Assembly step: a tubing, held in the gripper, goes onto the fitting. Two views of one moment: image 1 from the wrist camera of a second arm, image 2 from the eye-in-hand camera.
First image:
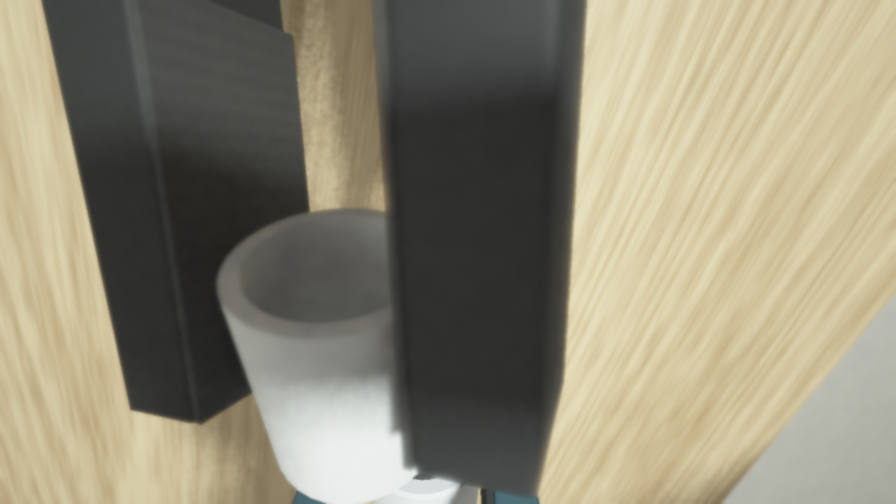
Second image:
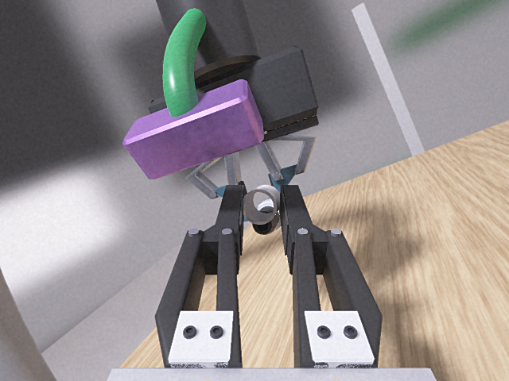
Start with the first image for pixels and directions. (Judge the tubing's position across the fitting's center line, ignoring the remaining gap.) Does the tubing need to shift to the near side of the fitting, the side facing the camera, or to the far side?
far
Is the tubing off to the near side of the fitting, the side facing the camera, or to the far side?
near
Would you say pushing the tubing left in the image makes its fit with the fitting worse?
Yes
